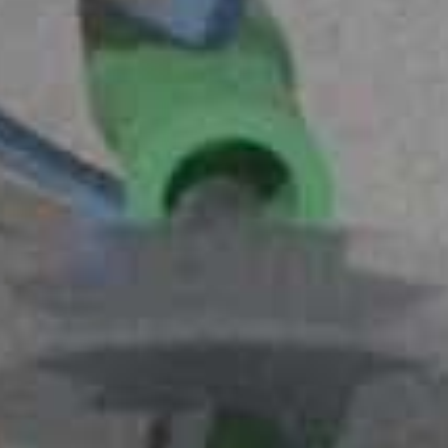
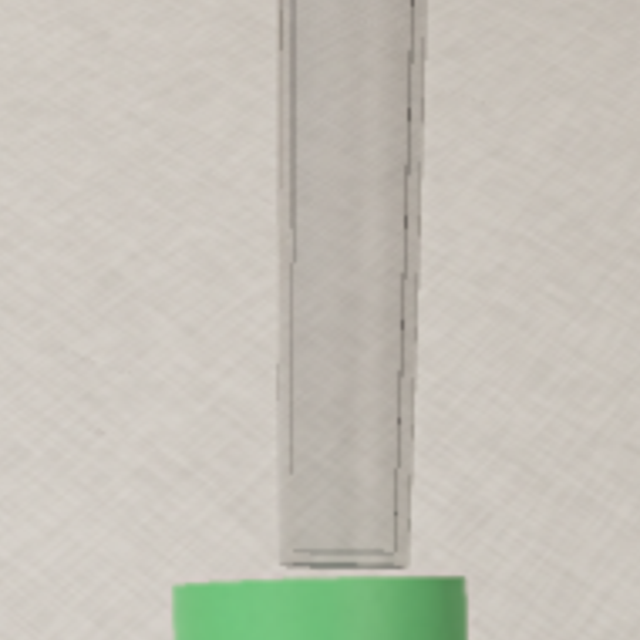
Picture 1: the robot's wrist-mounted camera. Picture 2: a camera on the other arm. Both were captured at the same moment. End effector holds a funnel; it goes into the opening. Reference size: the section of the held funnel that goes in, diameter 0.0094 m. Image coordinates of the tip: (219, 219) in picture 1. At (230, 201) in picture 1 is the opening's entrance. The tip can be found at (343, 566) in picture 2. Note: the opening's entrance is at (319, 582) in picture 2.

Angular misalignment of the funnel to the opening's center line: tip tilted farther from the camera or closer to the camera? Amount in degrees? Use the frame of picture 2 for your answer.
Farther, 5°
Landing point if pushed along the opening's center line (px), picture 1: (218, 215)
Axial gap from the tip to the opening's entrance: 1 mm
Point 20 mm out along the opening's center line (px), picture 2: (309, 247)
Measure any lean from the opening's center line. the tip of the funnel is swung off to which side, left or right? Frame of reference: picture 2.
left
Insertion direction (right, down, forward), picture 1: [-0.11, -0.36, 0.92]
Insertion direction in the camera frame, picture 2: [0.03, 0.99, -0.15]
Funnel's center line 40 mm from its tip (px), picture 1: (219, 442)
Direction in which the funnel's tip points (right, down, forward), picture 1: [-0.01, -0.37, 0.93]
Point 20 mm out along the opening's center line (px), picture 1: (260, 292)
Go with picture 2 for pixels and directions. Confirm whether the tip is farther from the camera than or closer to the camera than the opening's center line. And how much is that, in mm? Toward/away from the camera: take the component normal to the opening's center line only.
0 mm
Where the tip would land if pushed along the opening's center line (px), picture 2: (344, 581)
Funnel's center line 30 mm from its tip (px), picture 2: (351, 60)
